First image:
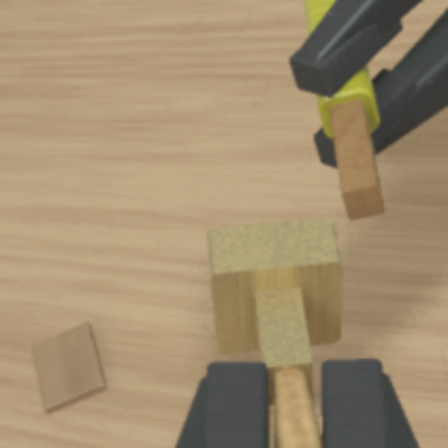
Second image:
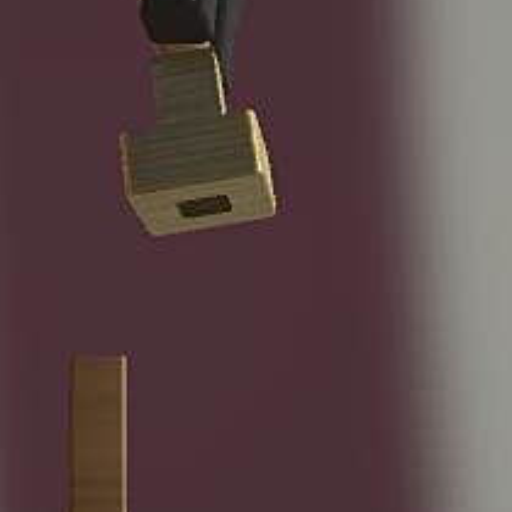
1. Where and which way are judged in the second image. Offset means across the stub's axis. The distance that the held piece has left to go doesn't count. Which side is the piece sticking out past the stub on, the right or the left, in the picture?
right
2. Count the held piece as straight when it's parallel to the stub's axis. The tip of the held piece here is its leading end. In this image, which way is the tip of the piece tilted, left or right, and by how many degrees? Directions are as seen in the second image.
Right, 5 degrees
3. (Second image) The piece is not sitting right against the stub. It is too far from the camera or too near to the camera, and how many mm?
Too far from the camera, by 13.5 mm.
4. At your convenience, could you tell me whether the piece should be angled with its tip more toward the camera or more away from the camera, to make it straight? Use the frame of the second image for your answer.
Toward
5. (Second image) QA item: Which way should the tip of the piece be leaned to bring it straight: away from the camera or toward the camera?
The tip should be leaned 3° toward the camera.
